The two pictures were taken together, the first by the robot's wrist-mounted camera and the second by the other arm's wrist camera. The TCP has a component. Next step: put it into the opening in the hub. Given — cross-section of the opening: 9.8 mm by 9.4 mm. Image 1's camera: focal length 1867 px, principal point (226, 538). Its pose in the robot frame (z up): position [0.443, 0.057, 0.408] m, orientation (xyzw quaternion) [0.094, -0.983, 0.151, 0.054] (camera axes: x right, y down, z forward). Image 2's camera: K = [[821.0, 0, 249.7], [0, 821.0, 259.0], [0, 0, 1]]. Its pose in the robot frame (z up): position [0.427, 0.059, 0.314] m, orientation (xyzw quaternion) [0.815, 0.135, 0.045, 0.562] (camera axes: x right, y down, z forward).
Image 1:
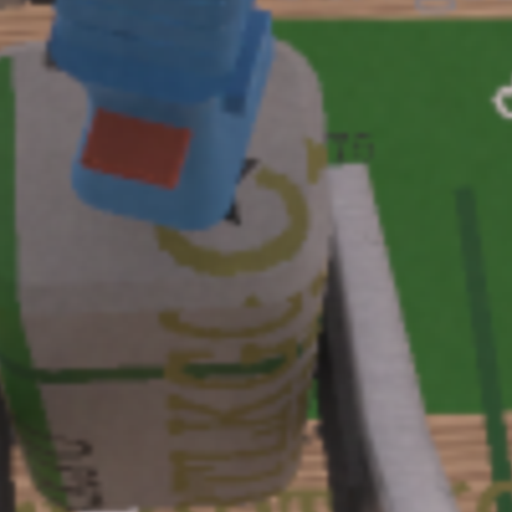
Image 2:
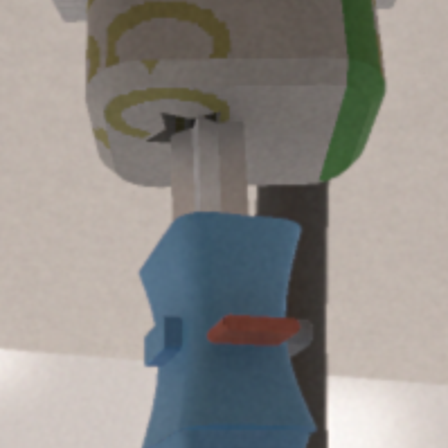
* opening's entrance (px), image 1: (200, 180)
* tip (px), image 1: (177, 192)
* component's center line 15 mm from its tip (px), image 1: (173, 99)
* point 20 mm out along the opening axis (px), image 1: (198, 50)
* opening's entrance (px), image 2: (191, 132)
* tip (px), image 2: (210, 133)
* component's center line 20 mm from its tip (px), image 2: (217, 318)
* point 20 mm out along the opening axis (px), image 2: (196, 314)
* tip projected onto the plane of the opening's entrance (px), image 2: (210, 124)
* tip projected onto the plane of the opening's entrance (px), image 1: (177, 198)
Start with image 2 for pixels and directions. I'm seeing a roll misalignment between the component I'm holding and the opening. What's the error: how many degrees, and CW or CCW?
17.3° CW
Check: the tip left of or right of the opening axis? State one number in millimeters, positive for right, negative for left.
2.0
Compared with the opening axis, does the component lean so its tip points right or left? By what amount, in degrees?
0.0 degrees
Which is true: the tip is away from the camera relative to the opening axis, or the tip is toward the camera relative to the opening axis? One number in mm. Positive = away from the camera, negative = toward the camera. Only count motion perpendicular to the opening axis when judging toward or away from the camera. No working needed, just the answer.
-1.5
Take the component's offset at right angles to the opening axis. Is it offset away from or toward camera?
Toward
